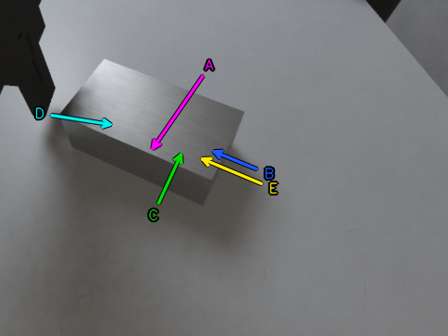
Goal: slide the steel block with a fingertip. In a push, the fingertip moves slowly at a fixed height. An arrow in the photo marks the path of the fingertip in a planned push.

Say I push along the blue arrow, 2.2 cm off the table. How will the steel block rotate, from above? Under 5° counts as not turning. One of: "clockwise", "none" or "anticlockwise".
none
